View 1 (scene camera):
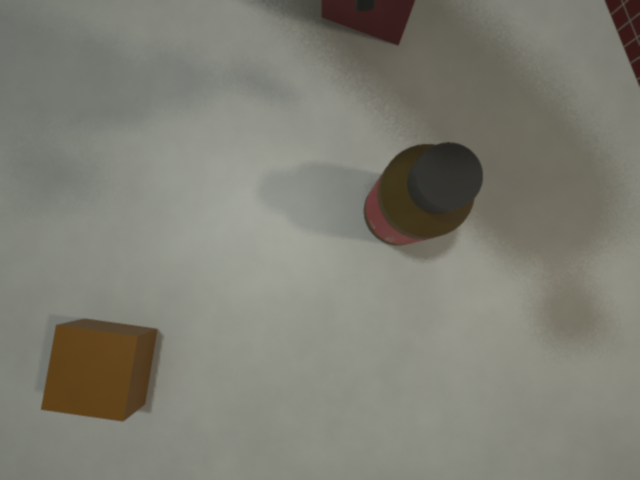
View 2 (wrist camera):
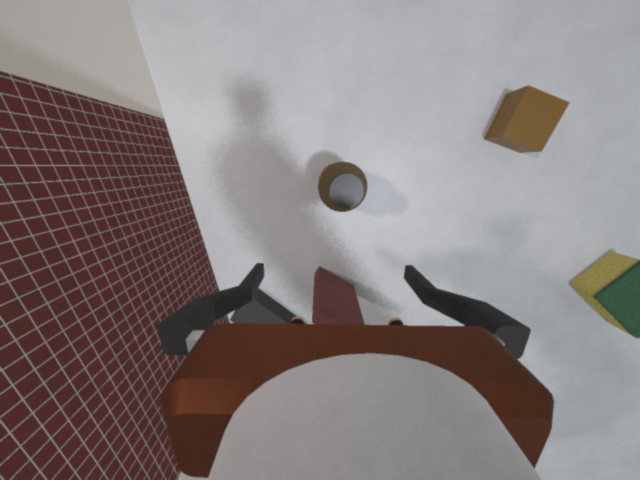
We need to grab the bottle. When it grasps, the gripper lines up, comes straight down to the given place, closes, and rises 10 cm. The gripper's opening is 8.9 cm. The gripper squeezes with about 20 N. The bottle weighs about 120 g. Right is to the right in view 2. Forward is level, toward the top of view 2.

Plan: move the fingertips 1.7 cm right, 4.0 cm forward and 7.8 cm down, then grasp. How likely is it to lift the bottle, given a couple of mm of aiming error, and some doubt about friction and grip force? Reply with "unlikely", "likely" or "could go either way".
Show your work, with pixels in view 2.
Open fingertips: (299, 192) and (398, 193)
Their height above the table: 9.2 cm
Way in: clear.
The fingers overlap it by 2.0 cm from their tips.
Width at the pads: 3.0 cm
Once gripped, the pads press on it about 20° from head-on.
Weight: about 120 g
Center of mass: (340, 185), 0.3 cm horizontally from the middle of where it's gripped
The pads can hold that.
Answer: likely

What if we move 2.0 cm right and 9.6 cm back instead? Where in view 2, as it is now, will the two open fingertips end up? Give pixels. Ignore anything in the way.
(300, 385) and (417, 386)

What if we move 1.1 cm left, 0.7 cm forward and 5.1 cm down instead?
(265, 236) and (371, 238)

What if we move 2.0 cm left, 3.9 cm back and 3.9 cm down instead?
(254, 292) and (359, 294)

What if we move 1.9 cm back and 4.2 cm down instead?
(277, 269) and (384, 271)

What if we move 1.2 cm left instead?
(245, 270) and (385, 272)

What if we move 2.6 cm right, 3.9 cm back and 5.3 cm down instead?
(309, 284) and (408, 286)

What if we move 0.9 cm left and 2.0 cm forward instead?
(246, 239) and (392, 241)

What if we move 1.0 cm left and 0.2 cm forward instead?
(247, 266) and (388, 268)
